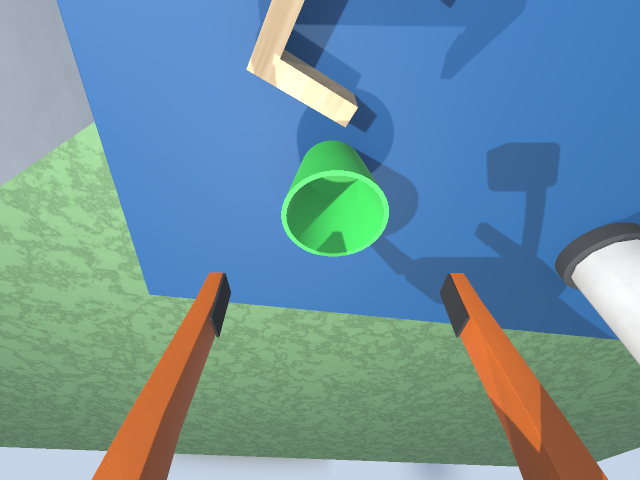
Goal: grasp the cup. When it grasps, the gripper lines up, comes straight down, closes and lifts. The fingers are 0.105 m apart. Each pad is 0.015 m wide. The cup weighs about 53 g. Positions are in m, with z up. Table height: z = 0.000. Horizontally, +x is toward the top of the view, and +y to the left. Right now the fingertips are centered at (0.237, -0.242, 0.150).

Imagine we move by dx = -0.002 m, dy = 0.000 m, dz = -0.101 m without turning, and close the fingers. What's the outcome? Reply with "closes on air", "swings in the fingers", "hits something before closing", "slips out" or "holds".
holds

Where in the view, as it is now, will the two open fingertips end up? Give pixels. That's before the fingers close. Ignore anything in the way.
(259, 179) and (400, 180)

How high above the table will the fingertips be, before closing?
0.048 m
